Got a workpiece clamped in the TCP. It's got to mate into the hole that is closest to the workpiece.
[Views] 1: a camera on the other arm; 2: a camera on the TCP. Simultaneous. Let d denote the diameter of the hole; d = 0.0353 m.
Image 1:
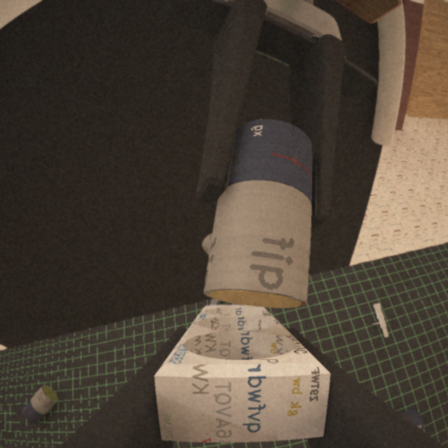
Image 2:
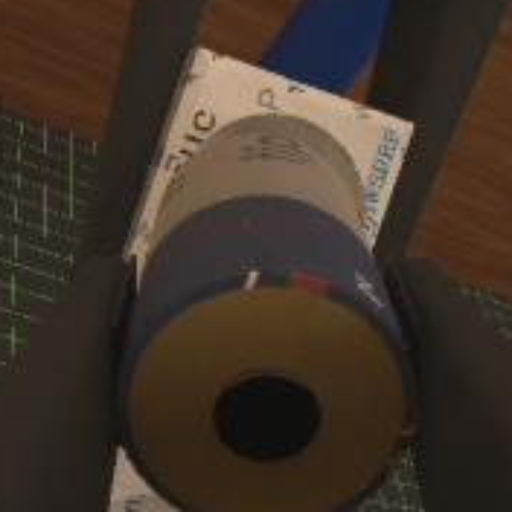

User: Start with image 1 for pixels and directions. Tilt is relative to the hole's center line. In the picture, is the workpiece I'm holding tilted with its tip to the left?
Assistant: Yes
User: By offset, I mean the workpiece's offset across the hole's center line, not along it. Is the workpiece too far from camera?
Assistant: Yes
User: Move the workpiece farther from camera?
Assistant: No
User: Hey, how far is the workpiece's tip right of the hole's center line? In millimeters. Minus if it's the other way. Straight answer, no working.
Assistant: 4.7
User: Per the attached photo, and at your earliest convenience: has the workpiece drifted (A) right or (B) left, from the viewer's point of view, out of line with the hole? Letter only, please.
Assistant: A
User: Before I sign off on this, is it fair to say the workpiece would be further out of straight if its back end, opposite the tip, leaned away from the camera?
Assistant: Yes
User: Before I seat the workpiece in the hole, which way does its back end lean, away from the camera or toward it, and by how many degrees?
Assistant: Away from the camera, by 14 degrees.
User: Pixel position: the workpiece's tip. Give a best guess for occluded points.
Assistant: x=254, y=300
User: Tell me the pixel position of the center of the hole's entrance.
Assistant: x=239, y=343
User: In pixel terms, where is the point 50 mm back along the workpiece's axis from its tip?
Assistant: x=268, y=169
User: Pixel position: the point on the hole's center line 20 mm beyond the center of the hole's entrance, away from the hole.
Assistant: x=240, y=279
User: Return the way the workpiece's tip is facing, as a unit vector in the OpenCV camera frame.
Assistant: [-0.11, 0.98, -0.16]
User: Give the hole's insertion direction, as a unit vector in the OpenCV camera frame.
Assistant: [0.00, 1.00, 0.07]
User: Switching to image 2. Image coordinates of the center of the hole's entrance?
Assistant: x=271, y=211
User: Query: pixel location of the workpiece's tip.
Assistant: x=256, y=229
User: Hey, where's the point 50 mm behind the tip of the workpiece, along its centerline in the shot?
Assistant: x=264, y=367
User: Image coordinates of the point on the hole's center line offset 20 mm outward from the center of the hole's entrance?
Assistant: x=299, y=228
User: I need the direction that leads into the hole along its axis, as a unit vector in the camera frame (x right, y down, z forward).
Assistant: [-0.26, -0.07, 0.96]
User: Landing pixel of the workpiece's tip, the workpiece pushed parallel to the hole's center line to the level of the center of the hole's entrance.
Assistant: x=240, y=218
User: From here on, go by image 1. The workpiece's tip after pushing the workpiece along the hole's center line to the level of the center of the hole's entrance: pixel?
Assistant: x=254, y=340
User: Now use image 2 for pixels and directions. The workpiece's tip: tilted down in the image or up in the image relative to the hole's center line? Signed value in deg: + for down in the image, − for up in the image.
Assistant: -10
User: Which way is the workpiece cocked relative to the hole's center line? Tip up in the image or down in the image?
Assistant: Up
